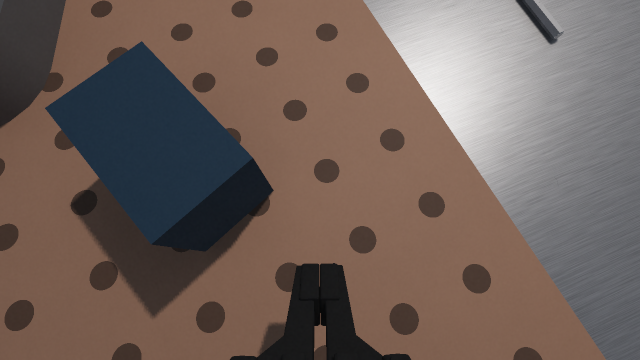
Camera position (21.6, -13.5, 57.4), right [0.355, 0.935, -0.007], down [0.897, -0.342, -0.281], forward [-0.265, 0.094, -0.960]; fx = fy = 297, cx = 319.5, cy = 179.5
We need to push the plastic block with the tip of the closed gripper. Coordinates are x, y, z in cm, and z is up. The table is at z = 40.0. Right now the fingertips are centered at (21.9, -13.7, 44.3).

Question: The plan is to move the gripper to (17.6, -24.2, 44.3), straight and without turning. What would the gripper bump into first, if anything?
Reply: Nothing

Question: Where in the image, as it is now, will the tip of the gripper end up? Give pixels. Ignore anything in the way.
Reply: (52, 269)

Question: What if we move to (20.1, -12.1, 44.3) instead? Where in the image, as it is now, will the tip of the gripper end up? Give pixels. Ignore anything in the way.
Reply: (338, 222)

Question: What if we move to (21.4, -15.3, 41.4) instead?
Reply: (286, 277)
